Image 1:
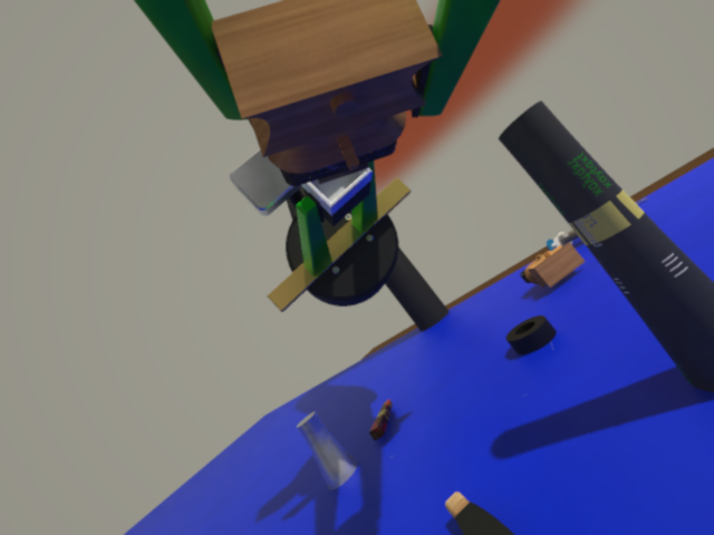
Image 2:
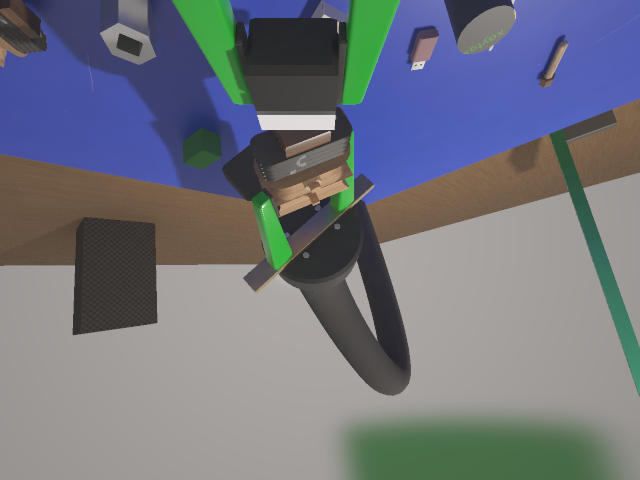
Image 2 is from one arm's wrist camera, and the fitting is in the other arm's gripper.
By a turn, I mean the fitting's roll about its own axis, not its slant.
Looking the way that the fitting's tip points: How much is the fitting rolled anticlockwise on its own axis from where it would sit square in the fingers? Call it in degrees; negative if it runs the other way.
19
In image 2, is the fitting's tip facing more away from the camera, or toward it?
Toward
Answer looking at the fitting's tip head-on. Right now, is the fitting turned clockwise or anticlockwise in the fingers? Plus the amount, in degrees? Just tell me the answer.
Clockwise, 19°
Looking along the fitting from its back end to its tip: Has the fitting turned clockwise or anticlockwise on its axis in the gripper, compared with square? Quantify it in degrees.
Anticlockwise, 19°
